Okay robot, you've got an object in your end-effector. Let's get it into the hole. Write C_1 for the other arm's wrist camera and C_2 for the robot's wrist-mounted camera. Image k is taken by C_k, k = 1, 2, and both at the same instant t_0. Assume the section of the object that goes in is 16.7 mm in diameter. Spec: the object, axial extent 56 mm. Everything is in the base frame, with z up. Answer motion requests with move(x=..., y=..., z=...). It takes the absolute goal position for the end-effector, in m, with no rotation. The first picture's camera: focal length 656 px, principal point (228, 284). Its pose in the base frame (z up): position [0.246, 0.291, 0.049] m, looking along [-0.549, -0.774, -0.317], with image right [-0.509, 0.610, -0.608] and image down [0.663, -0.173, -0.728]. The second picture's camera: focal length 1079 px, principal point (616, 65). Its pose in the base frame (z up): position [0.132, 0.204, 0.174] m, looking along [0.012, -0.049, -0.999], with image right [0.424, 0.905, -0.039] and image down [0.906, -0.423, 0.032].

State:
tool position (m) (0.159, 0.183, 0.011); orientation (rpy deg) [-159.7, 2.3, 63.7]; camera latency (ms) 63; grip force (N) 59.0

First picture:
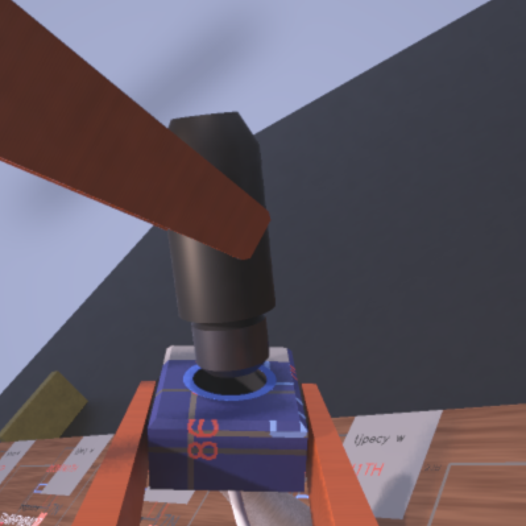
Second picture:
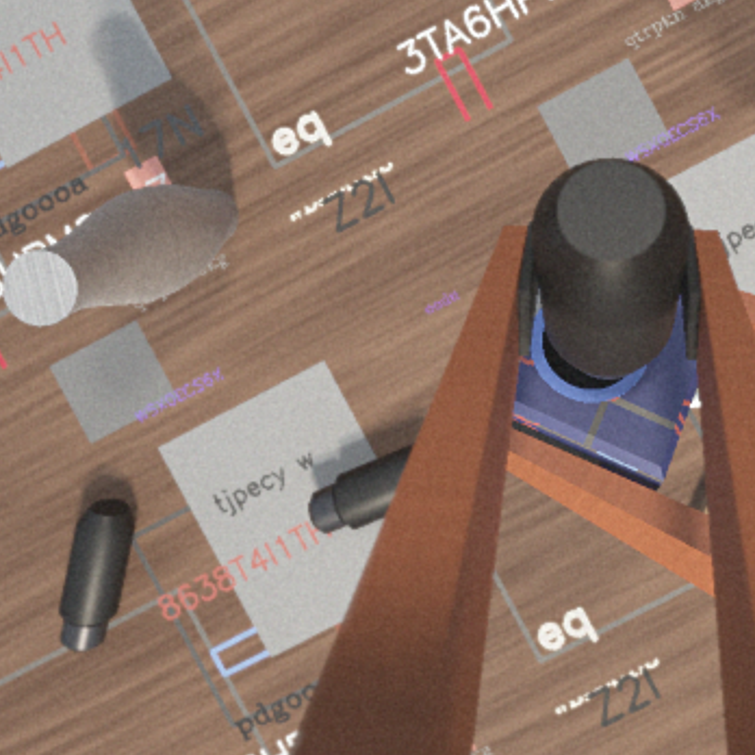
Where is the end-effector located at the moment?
(0.159, 0.183, 0.011)
